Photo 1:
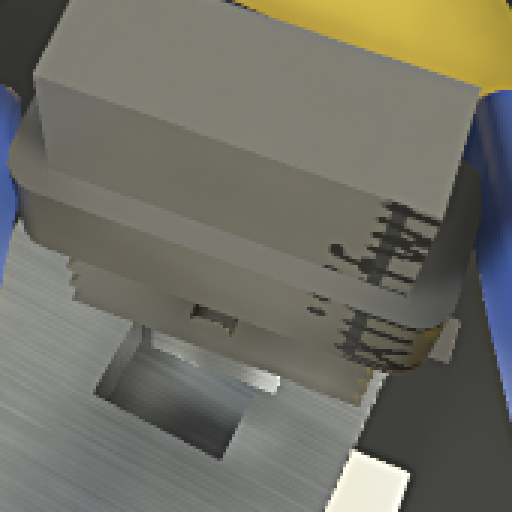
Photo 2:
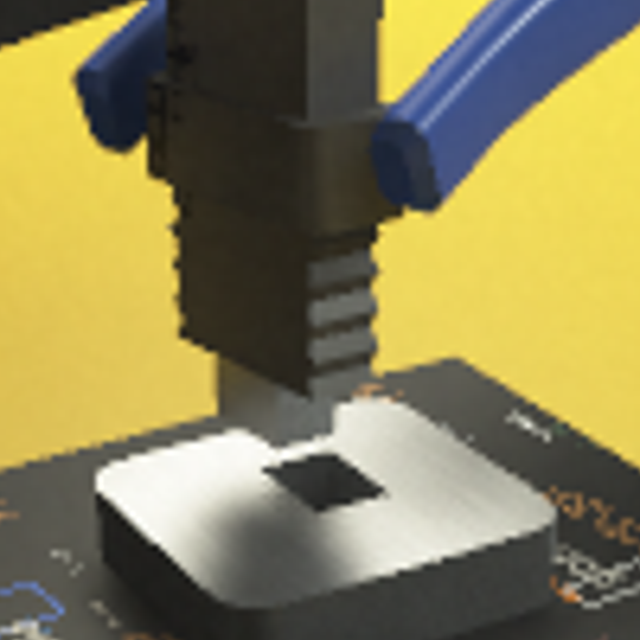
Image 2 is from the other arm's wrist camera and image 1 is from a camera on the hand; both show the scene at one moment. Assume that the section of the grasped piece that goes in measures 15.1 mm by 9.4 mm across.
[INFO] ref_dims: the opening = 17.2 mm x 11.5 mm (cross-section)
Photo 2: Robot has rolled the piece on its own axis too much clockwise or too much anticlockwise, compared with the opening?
anticlockwise
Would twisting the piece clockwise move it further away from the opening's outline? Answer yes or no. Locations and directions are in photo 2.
No
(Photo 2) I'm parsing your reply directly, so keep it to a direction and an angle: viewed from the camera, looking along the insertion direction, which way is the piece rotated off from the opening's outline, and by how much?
counterclockwise 7.2°
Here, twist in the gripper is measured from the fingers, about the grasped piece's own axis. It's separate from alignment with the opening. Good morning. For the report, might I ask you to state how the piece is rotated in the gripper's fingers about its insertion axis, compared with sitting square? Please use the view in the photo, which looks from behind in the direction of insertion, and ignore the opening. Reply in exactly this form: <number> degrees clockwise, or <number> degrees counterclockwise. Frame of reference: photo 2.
19.3 degrees clockwise
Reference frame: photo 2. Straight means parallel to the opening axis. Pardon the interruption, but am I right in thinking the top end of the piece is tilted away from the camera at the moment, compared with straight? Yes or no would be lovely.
Yes
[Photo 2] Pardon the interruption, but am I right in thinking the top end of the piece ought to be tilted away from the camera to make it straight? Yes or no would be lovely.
No
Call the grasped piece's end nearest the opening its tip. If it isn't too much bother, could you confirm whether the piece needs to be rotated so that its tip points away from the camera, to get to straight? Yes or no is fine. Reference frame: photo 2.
Yes
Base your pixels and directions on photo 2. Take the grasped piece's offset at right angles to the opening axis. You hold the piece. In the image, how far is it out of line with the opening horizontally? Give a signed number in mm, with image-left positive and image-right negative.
+6.4 mm
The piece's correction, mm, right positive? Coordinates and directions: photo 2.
6.4 mm
